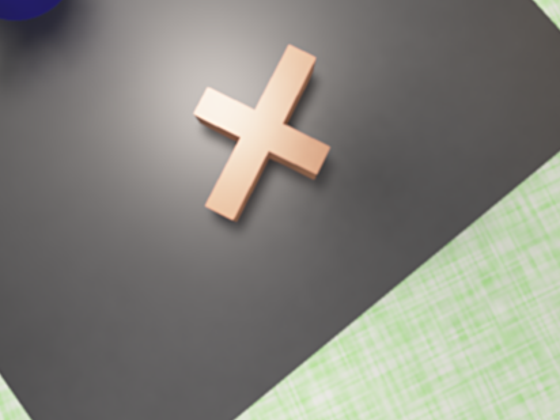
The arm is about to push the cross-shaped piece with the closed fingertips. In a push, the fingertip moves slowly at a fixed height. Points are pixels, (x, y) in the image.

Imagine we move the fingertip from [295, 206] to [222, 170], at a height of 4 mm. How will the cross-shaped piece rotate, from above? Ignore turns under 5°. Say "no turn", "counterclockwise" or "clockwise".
clockwise
